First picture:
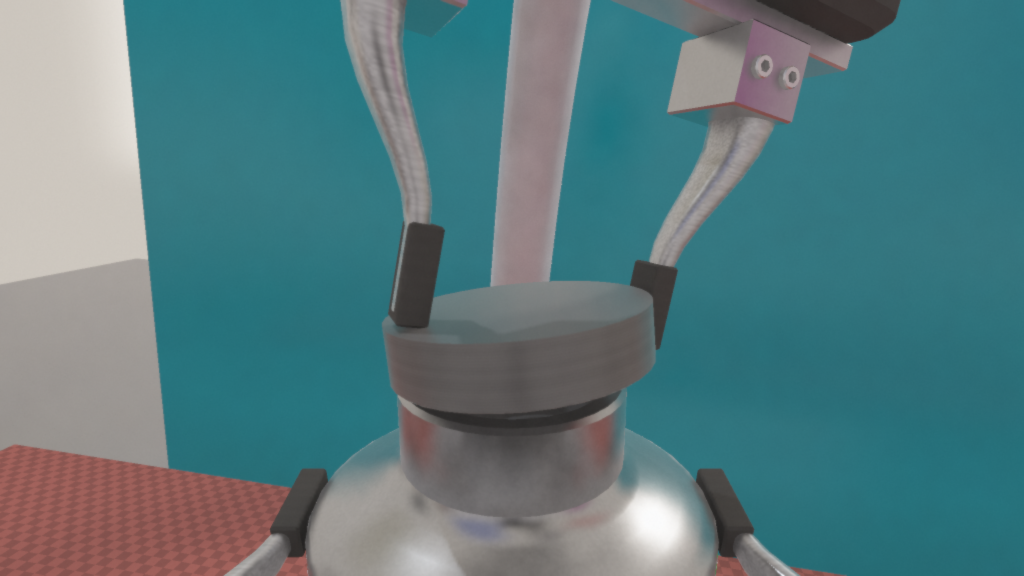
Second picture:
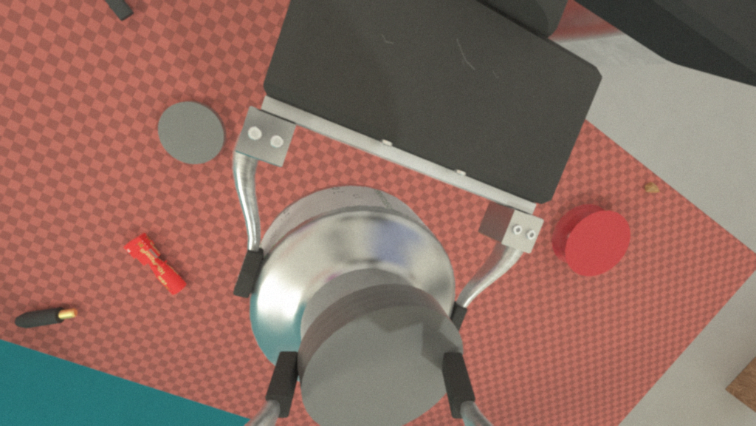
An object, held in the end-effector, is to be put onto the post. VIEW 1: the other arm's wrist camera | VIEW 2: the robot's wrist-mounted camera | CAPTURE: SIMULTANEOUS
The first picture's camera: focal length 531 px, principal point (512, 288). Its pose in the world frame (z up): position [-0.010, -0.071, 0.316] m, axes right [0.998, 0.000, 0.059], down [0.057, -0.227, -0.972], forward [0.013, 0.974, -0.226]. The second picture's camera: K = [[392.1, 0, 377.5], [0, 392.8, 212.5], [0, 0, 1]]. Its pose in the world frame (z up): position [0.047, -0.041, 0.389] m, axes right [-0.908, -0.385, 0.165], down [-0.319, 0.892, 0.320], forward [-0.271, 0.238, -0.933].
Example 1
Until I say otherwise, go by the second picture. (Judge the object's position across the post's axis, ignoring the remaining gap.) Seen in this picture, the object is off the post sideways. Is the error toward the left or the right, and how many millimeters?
Toward the right, 1.8 mm
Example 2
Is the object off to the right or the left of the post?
It's off to the right.
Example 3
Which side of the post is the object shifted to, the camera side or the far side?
The camera side, 5.8 mm.
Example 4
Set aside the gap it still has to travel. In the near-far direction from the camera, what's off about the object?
It's too near the camera.
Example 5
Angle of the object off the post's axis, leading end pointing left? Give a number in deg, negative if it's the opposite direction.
3
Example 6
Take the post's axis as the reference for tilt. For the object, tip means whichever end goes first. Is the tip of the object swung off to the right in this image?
No.
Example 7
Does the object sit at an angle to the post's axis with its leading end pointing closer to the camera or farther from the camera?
Closer
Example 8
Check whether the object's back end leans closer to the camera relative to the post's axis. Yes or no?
No
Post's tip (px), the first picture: (512, 376)
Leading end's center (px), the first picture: (521, 360)
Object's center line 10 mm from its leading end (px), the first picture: (517, 314)
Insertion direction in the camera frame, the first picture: [0.00, 0.97, 0.22]
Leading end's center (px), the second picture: (376, 348)
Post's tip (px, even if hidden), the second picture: (372, 352)
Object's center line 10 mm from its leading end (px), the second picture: (384, 370)
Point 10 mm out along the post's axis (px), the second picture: (377, 371)
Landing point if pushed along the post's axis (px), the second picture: (372, 338)
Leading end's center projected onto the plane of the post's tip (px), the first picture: (521, 386)
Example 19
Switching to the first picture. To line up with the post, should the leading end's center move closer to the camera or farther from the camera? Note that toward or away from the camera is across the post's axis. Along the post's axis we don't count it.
Farther
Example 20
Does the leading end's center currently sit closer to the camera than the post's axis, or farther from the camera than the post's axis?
Closer
